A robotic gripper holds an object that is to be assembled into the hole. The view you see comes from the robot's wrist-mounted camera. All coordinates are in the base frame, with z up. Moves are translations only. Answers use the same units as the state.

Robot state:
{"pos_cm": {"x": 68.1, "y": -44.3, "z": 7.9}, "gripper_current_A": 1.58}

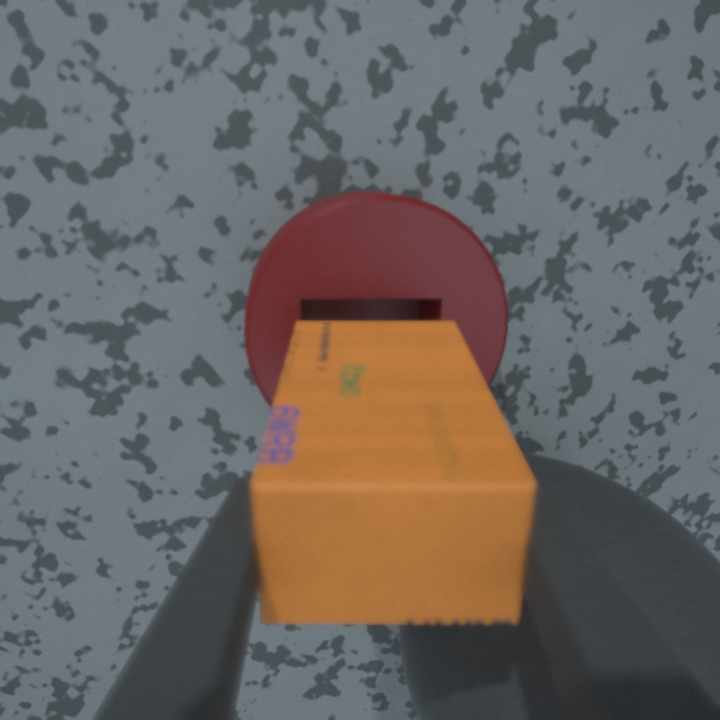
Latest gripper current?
1.58 A
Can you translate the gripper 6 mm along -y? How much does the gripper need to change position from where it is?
{"x": 0.0, "y": -0.6, "z": 0.0}
